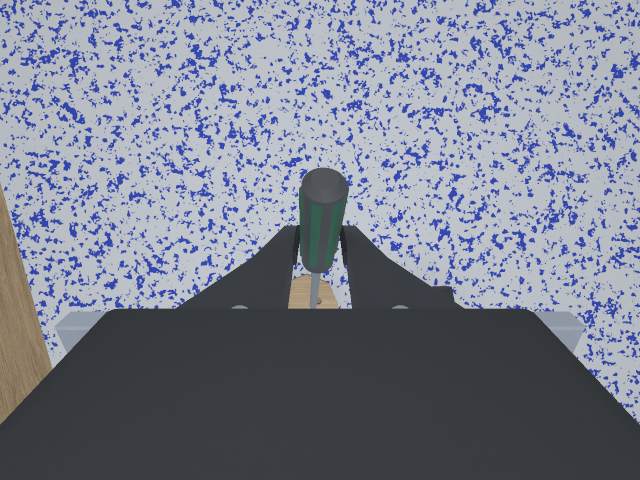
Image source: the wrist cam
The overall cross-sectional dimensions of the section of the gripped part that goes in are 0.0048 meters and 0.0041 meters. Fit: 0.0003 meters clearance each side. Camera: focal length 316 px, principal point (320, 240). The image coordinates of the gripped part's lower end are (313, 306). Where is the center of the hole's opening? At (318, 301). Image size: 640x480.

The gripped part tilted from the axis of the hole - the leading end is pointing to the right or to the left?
Left
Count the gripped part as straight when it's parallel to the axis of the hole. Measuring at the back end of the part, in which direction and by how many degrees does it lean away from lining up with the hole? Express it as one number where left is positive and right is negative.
-2°
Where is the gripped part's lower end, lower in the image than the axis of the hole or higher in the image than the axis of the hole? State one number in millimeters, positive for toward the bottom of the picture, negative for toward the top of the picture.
1
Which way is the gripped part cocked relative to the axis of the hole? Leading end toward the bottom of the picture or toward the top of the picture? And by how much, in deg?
31° down
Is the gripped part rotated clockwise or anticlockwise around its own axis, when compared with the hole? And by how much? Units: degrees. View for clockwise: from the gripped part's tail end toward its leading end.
Hard to tell from this view: probably between 6° clockwise and 28° anticlockwise. A closer look or another angle would help.
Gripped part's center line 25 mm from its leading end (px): (314, 292)
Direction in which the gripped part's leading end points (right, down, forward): [-0.05, 0.51, 0.86]
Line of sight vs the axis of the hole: 11°
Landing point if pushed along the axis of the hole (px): (313, 303)
